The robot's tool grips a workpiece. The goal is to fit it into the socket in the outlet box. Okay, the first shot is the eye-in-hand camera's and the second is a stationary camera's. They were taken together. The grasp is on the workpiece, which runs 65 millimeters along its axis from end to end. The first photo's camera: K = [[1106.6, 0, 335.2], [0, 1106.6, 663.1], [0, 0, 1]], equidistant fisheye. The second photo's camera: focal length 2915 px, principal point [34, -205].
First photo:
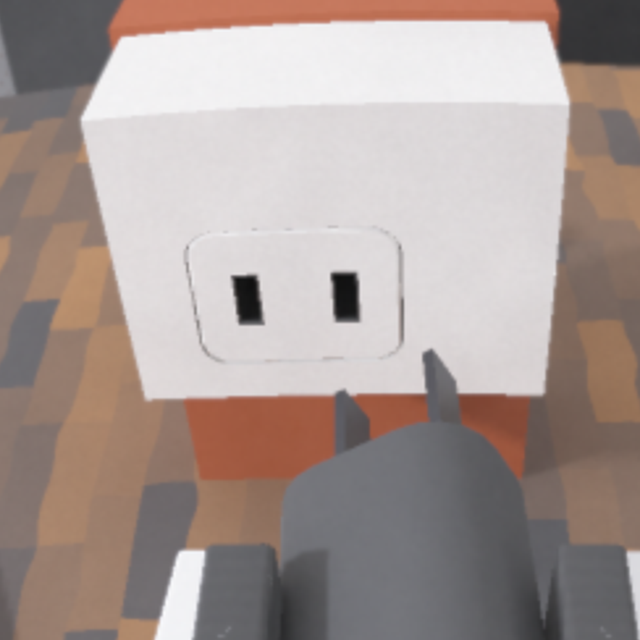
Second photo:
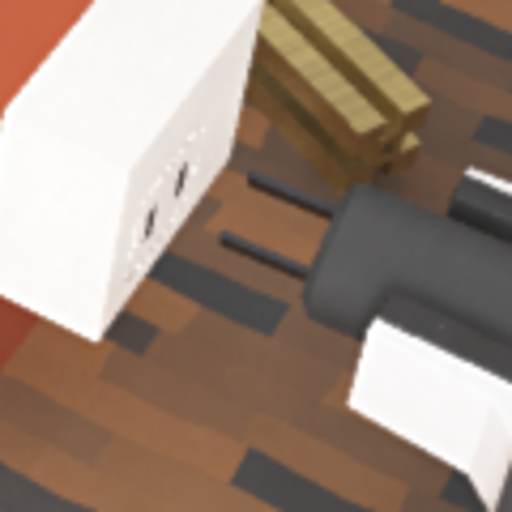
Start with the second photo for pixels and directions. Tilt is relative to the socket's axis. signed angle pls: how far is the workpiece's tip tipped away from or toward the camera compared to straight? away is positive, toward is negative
-2°

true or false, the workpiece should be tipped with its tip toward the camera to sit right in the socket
false

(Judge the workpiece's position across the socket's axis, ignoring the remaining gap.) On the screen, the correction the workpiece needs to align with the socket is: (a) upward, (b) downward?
(b) downward

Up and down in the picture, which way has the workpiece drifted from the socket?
Up

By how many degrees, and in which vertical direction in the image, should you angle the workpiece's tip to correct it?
2° up

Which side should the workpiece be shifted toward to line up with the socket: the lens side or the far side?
the lens side

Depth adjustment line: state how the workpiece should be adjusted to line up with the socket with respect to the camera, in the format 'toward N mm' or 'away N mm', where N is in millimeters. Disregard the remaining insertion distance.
toward 13.6 mm

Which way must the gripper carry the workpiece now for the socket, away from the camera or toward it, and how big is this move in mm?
Toward the camera, 13.6 mm.
